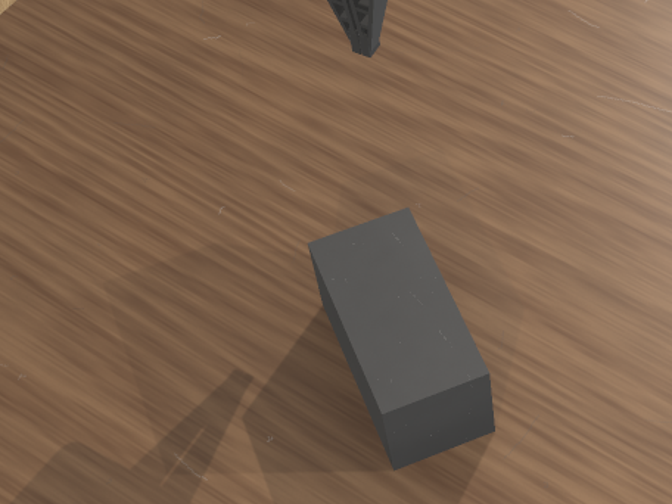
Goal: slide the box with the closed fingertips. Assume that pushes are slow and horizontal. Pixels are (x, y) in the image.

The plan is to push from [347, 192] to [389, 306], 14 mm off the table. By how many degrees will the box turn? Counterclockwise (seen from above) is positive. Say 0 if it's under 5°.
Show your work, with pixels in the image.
In the image, it goes mostly down.
The center of mass is at [401, 337]. Projected to the push's height, it's at [403, 350].
The push's line passes through the center of mass.
Pushing down, through the center of mass, slides it with almost no turn.
Answer: 0
